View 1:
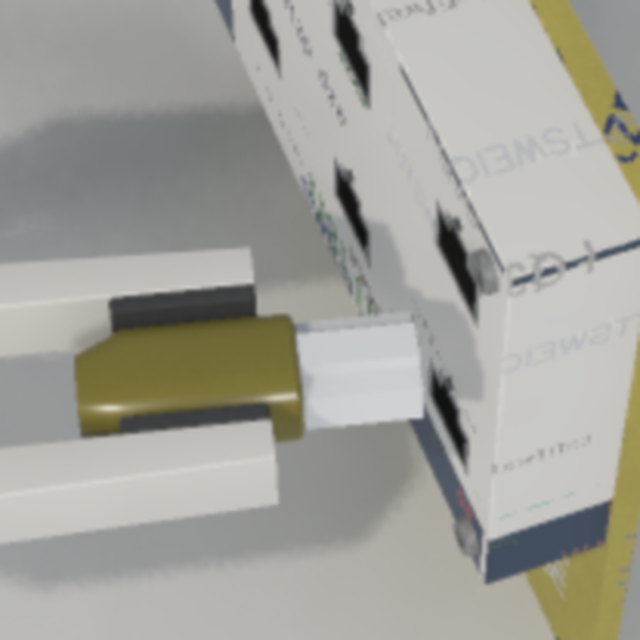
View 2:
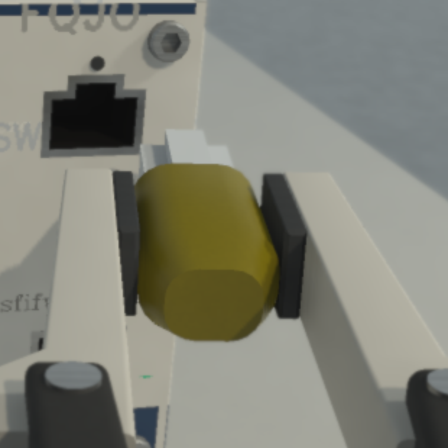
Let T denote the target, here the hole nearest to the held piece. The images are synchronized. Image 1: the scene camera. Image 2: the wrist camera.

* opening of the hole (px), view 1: (457, 264)
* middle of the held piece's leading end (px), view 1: (418, 364)
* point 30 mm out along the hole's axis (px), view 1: (231, 334)
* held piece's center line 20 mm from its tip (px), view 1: (257, 380)
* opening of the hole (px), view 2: (93, 123)
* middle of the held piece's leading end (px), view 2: (181, 167)
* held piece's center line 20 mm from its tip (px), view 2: (195, 224)
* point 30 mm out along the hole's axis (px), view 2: (159, 203)
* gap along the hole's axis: 9.2 mm
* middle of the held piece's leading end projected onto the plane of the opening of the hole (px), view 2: (160, 144)
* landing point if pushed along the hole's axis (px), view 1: (486, 342)
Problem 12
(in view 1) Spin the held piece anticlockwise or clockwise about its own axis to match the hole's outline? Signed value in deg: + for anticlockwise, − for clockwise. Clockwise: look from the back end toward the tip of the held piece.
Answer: -2
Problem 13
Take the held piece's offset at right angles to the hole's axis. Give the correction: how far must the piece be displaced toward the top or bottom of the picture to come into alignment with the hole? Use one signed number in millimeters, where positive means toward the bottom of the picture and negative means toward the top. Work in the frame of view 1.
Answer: -10.5 mm
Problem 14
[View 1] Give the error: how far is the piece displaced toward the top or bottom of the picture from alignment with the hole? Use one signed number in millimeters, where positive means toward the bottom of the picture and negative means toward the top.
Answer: +10.5 mm
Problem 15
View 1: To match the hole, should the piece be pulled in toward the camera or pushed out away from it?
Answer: Pushed out
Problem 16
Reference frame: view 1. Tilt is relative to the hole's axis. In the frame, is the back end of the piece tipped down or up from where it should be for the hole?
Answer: up
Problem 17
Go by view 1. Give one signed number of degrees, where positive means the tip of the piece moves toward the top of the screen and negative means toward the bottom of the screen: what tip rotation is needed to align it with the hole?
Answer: 12
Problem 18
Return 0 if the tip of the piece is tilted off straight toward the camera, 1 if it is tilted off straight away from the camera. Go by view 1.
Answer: 0
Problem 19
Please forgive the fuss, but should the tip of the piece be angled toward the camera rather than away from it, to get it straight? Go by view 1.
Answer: No
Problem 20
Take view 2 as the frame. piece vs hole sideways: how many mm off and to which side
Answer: 10.0 mm, right
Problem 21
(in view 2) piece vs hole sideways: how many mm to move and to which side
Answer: 10.0 mm, left
